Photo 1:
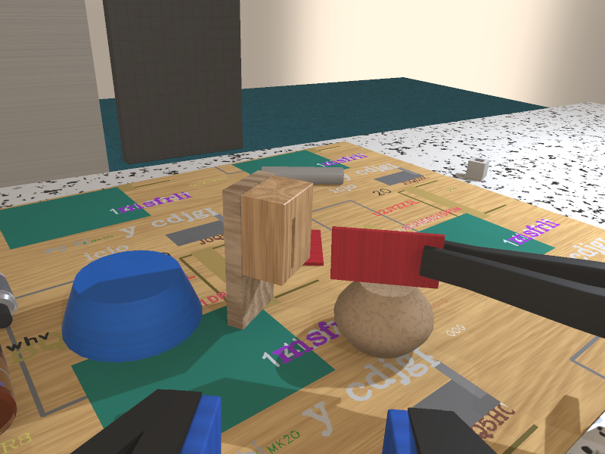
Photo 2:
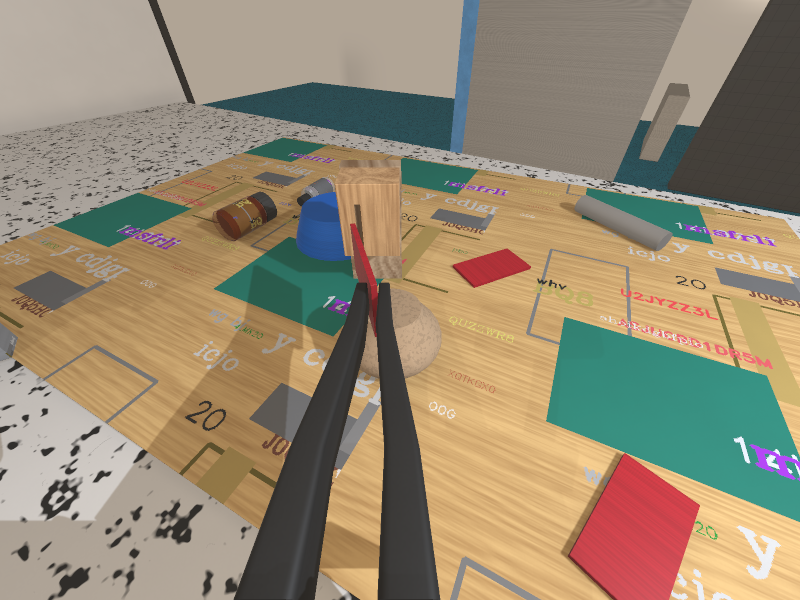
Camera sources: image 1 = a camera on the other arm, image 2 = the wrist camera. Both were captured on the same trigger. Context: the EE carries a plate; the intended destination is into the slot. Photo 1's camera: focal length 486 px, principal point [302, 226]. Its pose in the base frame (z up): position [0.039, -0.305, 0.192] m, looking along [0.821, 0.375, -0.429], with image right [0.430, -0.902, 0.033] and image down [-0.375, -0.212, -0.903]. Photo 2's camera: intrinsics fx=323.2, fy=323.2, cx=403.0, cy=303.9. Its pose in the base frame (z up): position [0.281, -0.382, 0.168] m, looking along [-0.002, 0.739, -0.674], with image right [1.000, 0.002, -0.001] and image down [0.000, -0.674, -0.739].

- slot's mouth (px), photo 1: [293, 244]
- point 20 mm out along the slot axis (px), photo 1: [326, 252]
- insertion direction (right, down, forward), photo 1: [-0.90, -0.21, 0.37]
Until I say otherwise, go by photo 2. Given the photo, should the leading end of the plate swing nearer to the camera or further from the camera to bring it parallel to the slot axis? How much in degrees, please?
nearer, 6°
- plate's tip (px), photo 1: [331, 253]
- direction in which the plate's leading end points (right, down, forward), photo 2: [-0.27, -0.62, 0.73]
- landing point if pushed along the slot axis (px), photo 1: [293, 243]
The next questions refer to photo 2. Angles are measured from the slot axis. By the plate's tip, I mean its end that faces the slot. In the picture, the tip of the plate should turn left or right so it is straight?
right
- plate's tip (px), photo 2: [355, 248]
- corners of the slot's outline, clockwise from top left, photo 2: [353, 204], [360, 204], [364, 250], [358, 250]
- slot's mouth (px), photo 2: [359, 228]
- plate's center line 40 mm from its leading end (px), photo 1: [407, 259]
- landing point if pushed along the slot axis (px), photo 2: [359, 228]
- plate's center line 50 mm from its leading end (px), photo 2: [372, 302]
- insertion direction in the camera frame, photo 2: [0.00, -0.67, 0.74]
